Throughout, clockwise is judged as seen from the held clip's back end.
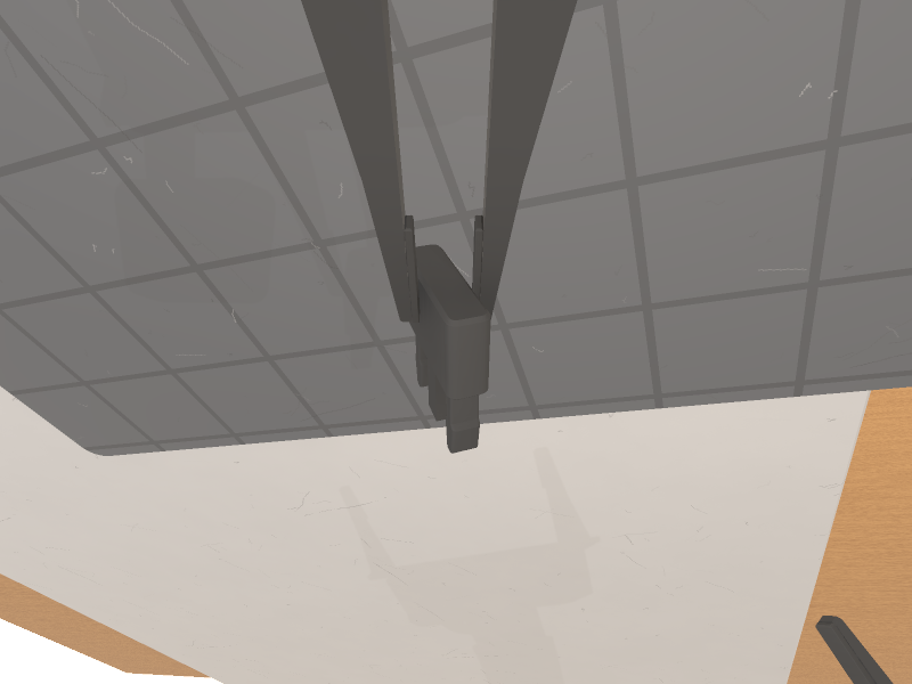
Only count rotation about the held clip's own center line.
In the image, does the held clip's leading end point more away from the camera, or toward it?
Away
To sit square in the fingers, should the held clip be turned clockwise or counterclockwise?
Clockwise
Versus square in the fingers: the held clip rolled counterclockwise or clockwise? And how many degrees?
Counterclockwise, 18.5°
